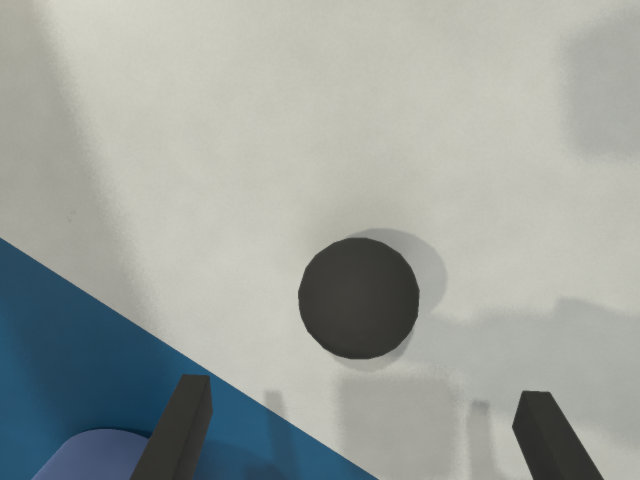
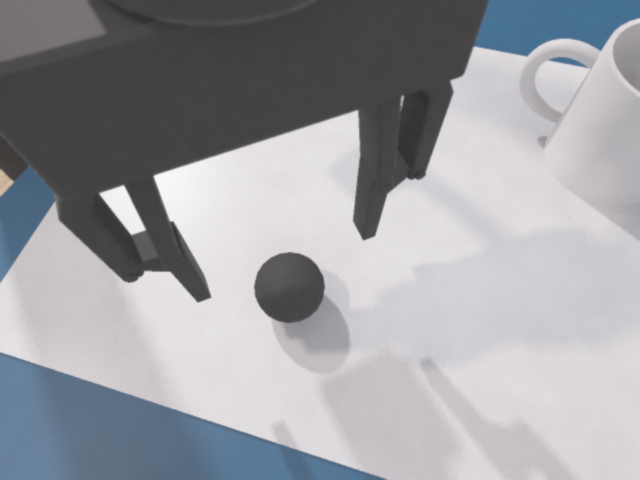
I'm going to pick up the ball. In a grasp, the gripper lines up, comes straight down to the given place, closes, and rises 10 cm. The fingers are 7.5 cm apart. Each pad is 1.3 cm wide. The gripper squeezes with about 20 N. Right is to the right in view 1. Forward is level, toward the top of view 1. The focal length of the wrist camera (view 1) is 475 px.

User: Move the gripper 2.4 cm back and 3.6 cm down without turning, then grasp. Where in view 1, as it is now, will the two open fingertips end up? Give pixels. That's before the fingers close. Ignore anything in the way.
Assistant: (243, 368) and (466, 379)

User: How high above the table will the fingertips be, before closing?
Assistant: 2.6 cm

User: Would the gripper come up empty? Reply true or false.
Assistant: true

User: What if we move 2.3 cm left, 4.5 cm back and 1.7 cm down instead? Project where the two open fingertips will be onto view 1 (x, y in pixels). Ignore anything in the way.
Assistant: (166, 459) and (399, 471)

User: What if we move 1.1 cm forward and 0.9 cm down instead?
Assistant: (215, 336) and (512, 350)
